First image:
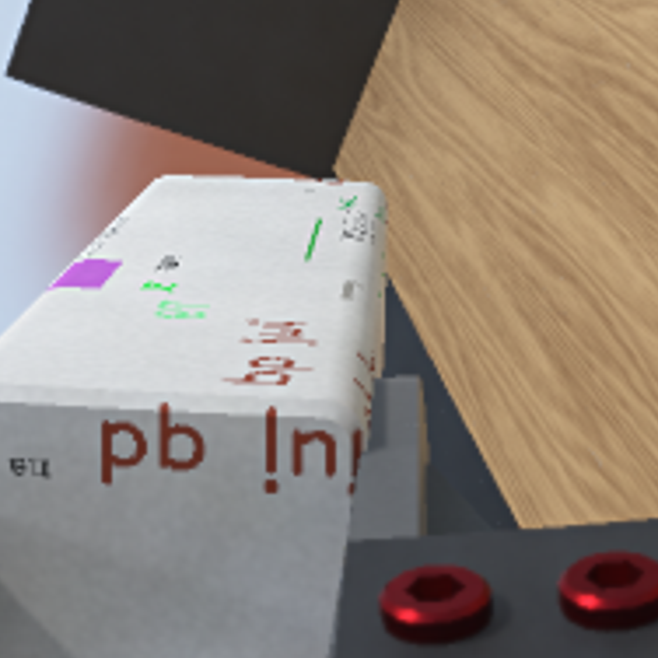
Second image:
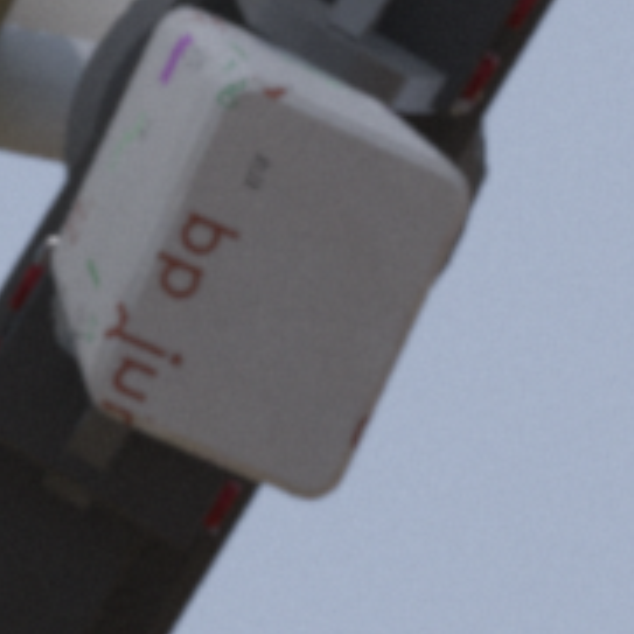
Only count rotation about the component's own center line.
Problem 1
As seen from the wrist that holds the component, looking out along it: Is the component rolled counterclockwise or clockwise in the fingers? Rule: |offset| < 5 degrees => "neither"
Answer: clockwise

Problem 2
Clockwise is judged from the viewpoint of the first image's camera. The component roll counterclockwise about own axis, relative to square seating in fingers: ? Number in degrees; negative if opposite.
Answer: -6.3

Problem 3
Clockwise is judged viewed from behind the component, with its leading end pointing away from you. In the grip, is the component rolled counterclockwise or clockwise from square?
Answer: clockwise

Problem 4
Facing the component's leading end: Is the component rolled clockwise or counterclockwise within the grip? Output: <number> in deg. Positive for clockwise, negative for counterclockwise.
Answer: -6.3
